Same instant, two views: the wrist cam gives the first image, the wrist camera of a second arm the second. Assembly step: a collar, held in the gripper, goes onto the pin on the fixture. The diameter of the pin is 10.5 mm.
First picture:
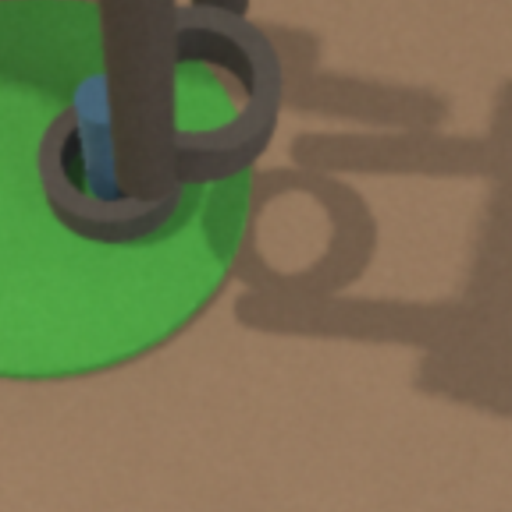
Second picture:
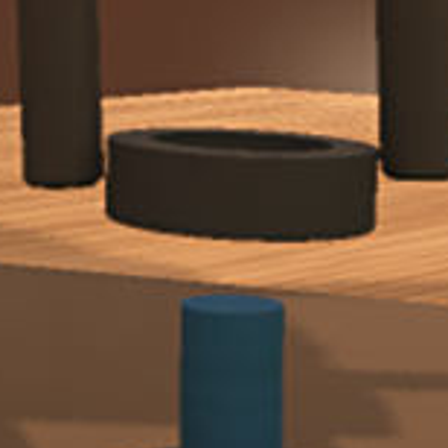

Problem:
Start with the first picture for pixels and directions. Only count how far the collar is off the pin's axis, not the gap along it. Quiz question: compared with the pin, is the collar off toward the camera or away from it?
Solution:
Toward it
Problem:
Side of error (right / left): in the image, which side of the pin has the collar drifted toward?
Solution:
Right
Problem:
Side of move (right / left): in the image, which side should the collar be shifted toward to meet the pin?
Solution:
Left
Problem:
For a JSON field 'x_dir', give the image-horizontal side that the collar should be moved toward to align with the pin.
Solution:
left
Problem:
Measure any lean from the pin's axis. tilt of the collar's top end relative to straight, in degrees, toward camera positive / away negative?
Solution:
+2°
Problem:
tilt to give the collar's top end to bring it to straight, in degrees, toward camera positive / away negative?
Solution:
-2°
